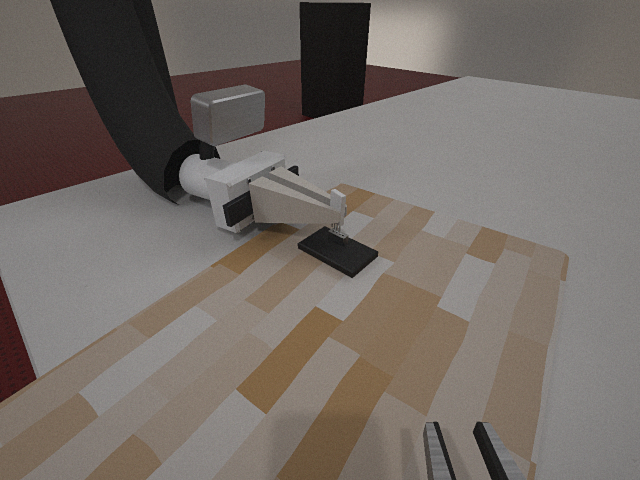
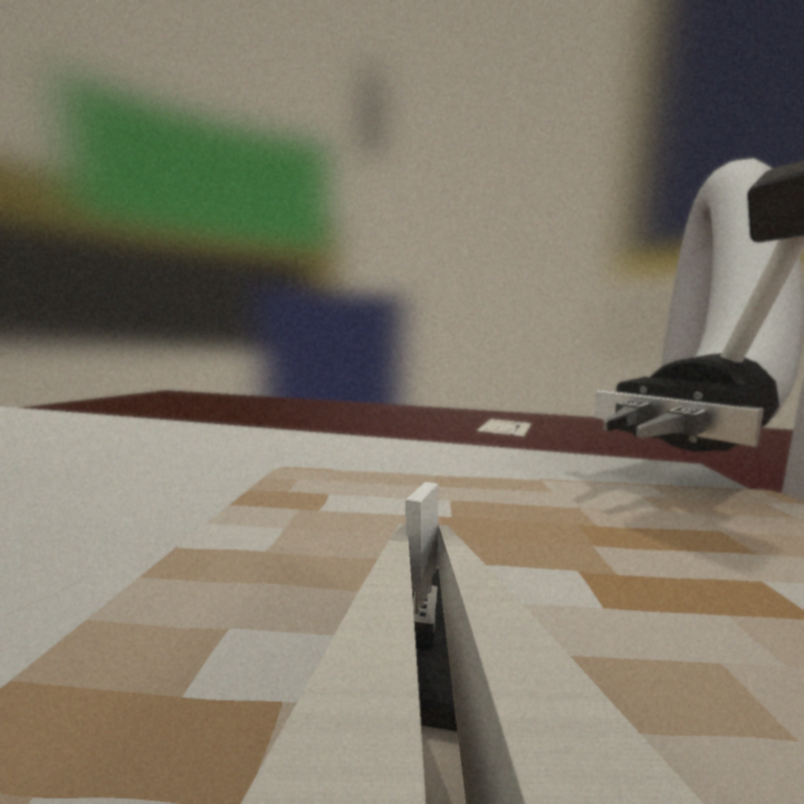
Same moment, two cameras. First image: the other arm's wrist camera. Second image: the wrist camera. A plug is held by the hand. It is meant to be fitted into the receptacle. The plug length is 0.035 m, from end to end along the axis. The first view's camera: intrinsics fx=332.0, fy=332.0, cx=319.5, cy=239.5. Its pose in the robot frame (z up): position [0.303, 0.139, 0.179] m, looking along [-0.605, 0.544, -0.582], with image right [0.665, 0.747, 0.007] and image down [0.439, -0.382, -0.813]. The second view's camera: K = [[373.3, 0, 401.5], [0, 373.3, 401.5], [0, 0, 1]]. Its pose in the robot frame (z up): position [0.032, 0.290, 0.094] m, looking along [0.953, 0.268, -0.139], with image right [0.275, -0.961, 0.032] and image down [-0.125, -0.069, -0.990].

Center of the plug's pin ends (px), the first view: (335, 229)
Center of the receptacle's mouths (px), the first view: (338, 233)
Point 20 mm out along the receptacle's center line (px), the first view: (339, 213)
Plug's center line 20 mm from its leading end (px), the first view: (337, 209)
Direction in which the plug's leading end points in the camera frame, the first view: [-0.04, 0.83, 0.55]
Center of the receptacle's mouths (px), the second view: (424, 602)
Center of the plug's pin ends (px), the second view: (423, 602)
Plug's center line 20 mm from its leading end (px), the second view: (423, 539)
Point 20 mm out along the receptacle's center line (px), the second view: (426, 542)
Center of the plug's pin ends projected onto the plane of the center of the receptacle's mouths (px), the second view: (423, 608)
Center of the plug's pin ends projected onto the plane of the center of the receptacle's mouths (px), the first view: (335, 231)

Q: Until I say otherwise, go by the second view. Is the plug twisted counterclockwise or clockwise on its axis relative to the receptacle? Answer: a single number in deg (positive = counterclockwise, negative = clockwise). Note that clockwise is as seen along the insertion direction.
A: -16

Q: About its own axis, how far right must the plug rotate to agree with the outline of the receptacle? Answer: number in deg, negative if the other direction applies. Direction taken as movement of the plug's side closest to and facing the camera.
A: +16

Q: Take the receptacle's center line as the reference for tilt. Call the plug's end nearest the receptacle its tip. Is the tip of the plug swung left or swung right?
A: It's swung right.

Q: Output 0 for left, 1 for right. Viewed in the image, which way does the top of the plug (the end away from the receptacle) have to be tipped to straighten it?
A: 1

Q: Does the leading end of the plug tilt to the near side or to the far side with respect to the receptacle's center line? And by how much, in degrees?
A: 0°

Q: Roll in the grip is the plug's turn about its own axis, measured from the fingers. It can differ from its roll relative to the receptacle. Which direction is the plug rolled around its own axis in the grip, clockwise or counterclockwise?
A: Clockwise

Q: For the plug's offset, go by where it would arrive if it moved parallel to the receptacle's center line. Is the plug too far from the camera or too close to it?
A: Too close to the camera, by 3 mm.

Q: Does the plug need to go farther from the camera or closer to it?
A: Farther from the camera, by 3 mm.
